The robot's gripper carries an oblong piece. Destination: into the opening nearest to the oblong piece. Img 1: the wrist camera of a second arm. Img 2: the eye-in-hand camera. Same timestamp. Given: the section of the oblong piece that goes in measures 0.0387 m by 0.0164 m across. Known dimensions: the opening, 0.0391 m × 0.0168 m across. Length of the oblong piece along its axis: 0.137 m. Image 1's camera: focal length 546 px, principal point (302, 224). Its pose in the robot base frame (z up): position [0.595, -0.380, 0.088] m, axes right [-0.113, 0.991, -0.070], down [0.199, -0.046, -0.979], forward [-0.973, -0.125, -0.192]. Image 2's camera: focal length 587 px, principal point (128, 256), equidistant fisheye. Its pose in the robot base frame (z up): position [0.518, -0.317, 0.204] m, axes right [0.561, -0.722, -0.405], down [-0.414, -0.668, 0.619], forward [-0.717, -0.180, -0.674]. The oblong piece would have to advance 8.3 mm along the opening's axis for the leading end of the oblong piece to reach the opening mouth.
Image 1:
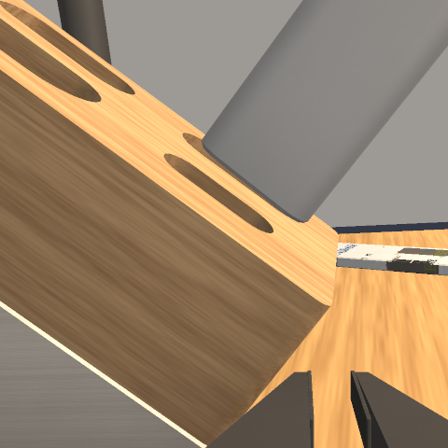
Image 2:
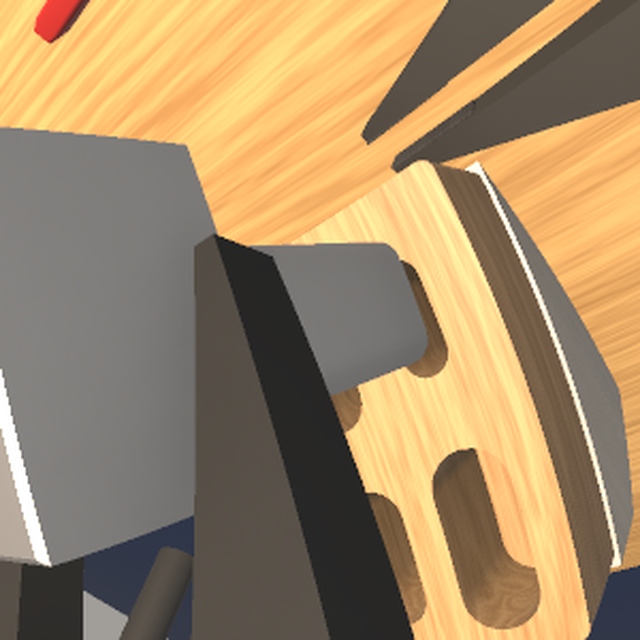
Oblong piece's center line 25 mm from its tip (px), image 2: (350, 311)
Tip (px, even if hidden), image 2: (393, 302)
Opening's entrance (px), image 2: (411, 318)
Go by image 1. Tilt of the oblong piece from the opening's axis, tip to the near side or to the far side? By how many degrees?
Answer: 1 deg to the near side
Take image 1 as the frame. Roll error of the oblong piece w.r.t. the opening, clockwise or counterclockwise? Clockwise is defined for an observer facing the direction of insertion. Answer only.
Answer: Clockwise
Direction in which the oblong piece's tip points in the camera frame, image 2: [0.81, -0.03, 0.59]
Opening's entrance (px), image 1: (219, 193)
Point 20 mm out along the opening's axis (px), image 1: (258, 137)
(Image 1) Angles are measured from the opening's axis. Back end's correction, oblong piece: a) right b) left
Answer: b
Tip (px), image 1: (253, 183)
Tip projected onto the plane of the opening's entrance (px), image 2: (404, 299)
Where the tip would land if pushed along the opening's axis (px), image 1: (237, 206)
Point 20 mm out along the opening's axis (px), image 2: (382, 328)
